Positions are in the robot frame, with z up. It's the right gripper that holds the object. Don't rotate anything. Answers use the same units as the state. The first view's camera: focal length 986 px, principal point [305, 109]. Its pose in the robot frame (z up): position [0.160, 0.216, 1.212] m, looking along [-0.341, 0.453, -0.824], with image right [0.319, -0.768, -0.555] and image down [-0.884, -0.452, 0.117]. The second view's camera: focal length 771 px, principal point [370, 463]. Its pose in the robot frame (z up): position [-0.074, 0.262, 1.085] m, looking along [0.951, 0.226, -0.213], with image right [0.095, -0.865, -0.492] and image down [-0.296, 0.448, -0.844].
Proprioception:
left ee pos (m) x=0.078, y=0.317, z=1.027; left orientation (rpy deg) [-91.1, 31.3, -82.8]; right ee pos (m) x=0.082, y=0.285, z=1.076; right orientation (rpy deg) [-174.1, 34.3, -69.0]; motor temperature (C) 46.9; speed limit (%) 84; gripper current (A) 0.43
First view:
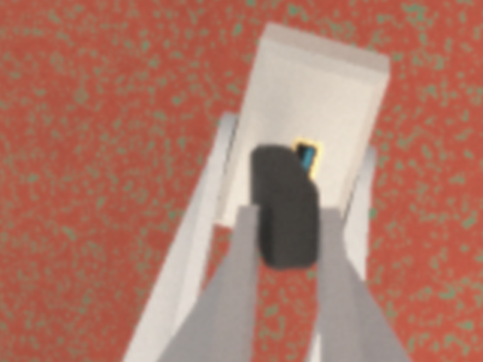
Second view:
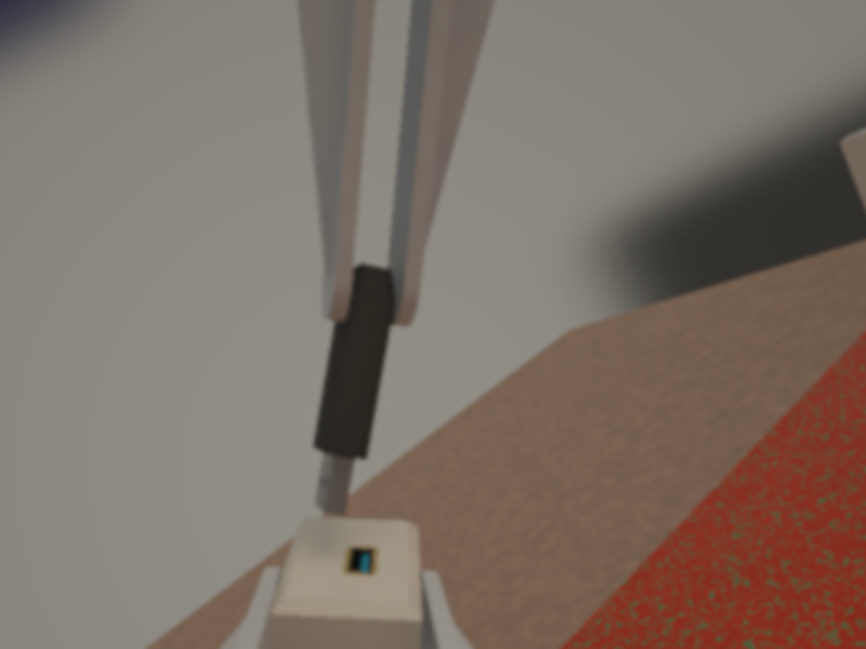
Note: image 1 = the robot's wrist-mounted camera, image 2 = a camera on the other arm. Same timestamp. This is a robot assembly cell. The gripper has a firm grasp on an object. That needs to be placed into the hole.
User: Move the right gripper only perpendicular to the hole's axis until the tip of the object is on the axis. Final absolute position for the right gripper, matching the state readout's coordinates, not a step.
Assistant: x=0.081, y=0.279, z=1.072
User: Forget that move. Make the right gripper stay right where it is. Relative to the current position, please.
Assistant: x=0.000, y=0.000, z=0.000
